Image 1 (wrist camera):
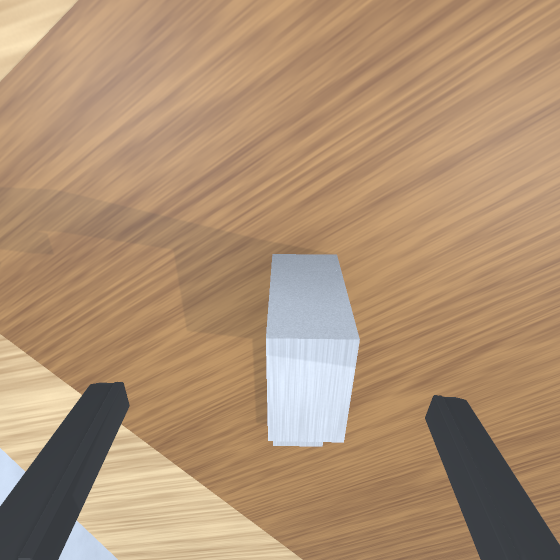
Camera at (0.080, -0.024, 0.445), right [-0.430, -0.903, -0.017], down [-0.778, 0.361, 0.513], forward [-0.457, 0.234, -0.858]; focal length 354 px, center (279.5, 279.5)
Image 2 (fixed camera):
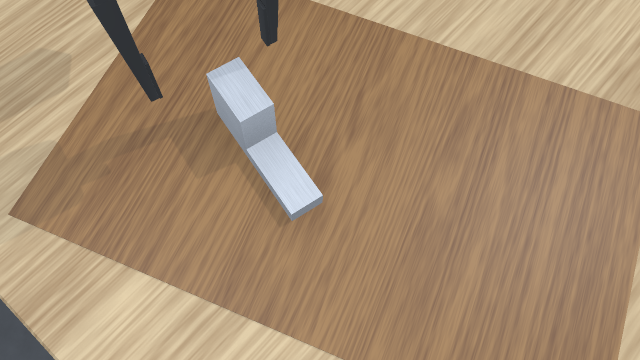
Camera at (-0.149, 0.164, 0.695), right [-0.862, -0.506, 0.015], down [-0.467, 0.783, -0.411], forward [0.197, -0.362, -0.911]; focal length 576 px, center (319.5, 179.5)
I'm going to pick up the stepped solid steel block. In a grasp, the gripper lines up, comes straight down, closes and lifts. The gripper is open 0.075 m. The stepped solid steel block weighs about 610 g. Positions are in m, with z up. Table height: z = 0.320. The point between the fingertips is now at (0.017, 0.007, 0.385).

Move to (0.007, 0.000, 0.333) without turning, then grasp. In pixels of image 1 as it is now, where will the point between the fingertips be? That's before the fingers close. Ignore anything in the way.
(310, 301)

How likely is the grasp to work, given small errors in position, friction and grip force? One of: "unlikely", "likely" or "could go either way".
likely
